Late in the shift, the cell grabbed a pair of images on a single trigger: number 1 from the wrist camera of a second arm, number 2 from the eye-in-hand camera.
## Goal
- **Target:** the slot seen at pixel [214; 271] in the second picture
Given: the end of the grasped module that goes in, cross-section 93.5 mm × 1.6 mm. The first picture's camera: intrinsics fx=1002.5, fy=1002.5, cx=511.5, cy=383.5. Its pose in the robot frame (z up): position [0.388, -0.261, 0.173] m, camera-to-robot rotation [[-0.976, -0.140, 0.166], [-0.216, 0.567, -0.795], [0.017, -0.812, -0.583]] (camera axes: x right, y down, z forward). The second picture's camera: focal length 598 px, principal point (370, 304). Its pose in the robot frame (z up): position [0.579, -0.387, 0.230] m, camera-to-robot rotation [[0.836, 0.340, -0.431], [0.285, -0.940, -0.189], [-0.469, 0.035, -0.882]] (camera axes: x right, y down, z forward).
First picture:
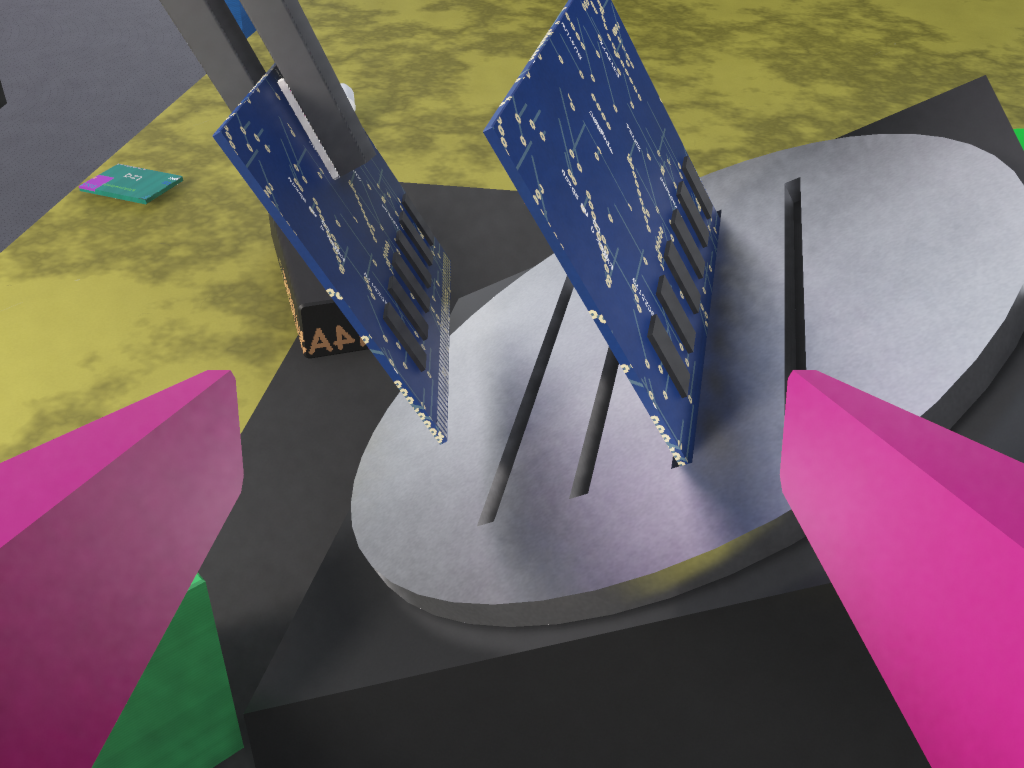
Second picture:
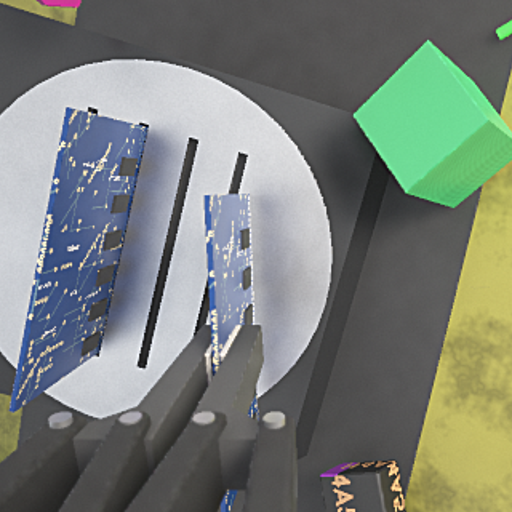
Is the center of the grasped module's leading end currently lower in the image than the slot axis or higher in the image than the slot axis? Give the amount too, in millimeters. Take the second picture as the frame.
Lower, 16.0 mm
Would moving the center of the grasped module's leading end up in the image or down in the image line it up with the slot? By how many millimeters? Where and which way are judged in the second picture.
Up, 16.0 mm
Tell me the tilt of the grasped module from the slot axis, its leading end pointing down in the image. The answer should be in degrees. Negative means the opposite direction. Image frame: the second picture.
1
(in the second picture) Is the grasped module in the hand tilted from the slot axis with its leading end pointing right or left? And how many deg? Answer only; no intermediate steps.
0 deg
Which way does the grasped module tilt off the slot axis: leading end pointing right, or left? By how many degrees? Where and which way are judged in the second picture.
0 deg
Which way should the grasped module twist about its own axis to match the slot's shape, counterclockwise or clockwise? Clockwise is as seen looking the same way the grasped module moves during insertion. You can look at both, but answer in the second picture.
Clockwise
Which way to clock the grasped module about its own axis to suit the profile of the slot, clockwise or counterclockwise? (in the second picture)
Clockwise
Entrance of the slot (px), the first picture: (537, 375)
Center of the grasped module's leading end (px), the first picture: (447, 337)
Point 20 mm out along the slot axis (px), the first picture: (490, 301)
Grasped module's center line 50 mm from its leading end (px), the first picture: (319, 153)
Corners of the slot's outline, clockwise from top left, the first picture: (567, 273), (580, 268), (494, 520), (477, 525)
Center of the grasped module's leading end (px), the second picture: (252, 316)
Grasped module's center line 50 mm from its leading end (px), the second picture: (228, 349)
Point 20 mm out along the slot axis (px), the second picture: (202, 279)
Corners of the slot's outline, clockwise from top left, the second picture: (238, 152), (247, 155), (191, 380), (182, 378)
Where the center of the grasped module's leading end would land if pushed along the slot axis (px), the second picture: (256, 309)
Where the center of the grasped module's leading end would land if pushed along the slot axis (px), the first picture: (473, 376)
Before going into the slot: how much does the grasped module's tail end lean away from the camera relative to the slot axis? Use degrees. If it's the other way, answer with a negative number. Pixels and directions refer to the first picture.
-1
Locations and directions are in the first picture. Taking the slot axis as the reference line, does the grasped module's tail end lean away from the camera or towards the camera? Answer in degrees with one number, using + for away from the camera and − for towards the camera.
-1
